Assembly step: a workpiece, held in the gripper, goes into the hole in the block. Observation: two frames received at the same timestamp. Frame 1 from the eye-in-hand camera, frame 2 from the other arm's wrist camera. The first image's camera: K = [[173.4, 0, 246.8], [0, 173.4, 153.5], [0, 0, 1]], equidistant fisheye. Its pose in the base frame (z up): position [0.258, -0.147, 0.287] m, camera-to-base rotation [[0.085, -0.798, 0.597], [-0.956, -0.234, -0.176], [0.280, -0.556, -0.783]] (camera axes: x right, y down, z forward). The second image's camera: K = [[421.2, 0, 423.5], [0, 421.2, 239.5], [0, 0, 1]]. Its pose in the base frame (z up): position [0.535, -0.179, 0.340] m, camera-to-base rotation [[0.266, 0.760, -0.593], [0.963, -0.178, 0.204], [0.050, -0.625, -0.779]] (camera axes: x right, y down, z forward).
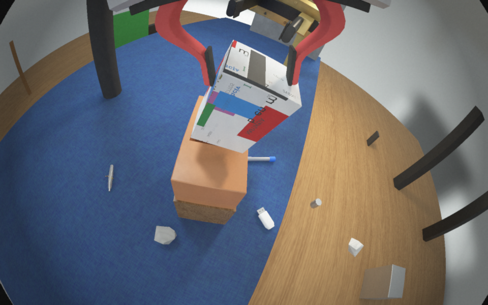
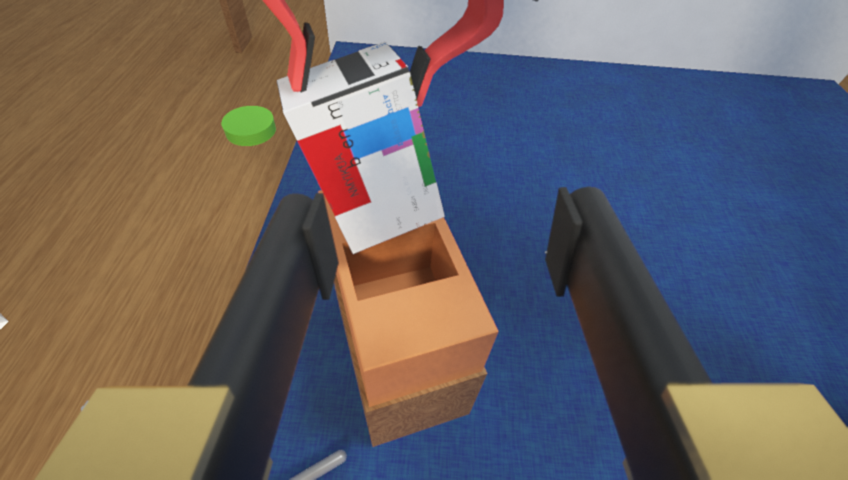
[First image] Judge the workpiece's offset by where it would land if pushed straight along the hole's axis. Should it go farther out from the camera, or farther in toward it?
Farther out from the camera, 16 mm.

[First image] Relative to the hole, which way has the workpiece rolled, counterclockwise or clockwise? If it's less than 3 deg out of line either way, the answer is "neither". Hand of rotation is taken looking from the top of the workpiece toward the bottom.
neither

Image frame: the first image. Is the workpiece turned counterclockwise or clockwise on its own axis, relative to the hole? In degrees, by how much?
Counterclockwise, 1 deg

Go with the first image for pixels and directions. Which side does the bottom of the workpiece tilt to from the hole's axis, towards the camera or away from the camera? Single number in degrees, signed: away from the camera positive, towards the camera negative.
+10

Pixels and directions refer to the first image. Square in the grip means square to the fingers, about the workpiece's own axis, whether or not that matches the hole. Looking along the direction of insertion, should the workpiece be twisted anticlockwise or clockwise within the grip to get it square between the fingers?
anticlockwise
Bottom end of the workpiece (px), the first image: [220, 130]
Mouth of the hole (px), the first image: [218, 131]
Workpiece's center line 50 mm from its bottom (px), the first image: [242, 100]
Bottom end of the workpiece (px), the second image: [390, 216]
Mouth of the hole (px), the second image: [399, 258]
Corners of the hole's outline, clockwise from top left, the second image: [341, 243], [435, 222], [459, 275], [357, 301]
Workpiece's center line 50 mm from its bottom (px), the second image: [363, 142]
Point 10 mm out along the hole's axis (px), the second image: [399, 248]
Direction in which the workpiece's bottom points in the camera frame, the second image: [0.21, 0.68, 0.70]
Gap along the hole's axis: 20 mm
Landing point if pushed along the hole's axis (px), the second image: [391, 238]
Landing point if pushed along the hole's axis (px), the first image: [217, 142]

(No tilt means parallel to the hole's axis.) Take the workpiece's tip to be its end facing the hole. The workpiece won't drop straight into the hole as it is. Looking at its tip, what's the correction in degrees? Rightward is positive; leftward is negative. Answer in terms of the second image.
-15°

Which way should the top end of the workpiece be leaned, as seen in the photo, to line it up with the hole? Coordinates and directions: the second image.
Right

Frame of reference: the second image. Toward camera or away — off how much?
16 mm away from the camera.

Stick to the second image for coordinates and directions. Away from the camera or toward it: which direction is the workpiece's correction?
Toward the camera.
